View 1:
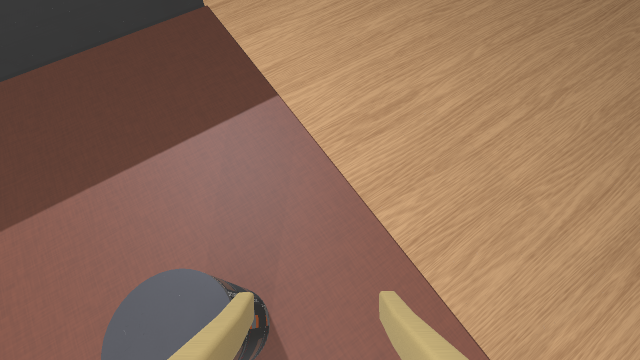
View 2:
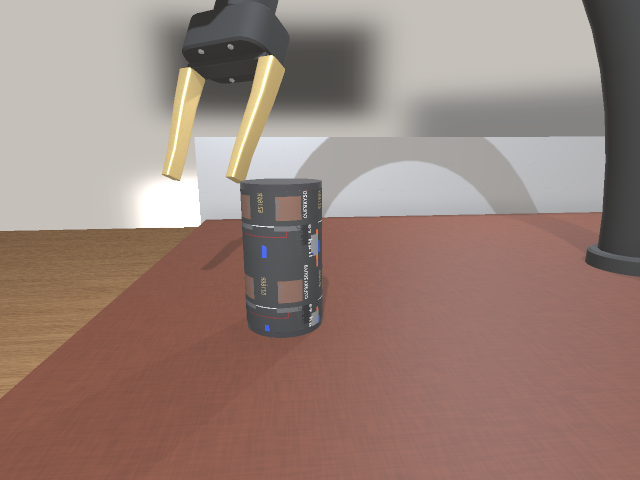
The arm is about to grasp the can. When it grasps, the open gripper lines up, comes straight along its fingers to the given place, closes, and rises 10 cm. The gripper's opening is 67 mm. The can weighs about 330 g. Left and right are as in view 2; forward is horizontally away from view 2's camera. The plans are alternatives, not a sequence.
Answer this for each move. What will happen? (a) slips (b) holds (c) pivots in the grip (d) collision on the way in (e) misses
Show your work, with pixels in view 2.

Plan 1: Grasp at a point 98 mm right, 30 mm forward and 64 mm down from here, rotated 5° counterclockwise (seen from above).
Open fingertips: [284, 238] and [346, 244]
Their height above the table: 58 mm
Way in: clear.
Between the pads: nothing. They close 23 mm to the side of it.
Answer: e

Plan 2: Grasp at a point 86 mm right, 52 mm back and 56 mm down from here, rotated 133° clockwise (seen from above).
Open fingertips: [254, 260] and [337, 252]
Their height above the table: 66 mm
Way in: clear.
The fingers overlap it by 25 mm from their tips.
They meet a corner or a slope.
That's too steep for friction to hold.
Answer: a
